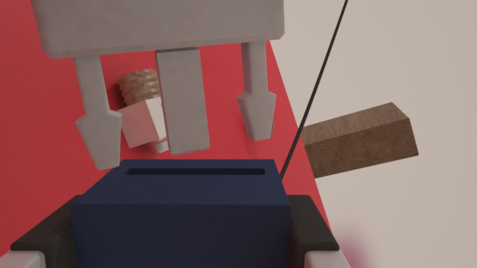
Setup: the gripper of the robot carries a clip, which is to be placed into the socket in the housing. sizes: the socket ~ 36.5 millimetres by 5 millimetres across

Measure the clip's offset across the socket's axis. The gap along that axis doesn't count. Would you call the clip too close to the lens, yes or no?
Yes
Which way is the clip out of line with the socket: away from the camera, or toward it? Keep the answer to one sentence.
It is out of line toward the camera.
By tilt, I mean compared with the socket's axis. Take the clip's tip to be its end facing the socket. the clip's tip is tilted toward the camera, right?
no
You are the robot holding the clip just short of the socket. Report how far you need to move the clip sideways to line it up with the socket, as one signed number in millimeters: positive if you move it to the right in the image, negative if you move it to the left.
+1.2 mm
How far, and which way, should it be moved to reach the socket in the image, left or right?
1.2 mm right
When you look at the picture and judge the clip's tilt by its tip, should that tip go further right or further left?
The tip should go further left.
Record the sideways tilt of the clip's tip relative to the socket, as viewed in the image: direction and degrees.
Right, 5°
